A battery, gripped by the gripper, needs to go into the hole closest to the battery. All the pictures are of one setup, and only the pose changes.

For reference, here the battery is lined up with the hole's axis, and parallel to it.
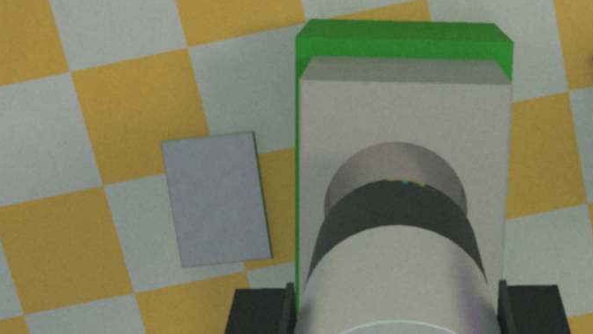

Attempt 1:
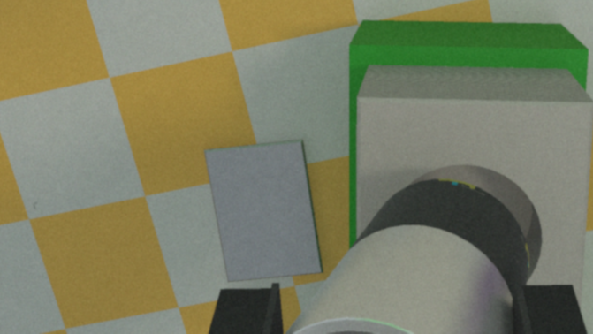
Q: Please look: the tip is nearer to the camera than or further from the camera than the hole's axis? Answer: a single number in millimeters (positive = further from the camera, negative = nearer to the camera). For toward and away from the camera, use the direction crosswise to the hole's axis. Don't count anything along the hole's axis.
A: -0.8
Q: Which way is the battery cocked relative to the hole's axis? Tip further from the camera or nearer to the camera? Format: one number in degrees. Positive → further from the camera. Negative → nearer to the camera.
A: 2.0
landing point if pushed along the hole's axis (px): [445, 237]

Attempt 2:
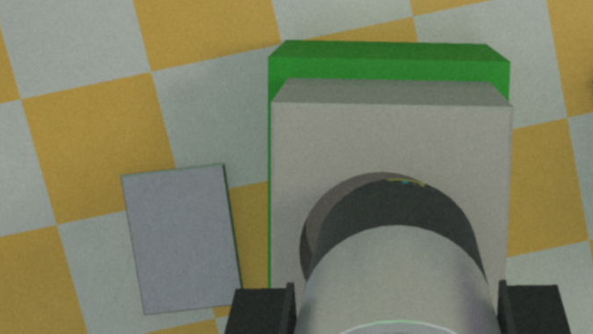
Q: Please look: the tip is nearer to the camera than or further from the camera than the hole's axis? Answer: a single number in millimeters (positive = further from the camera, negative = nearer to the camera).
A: 0.2
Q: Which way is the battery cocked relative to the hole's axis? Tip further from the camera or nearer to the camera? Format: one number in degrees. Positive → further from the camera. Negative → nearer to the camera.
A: -2.4
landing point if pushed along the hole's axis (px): [395, 251]
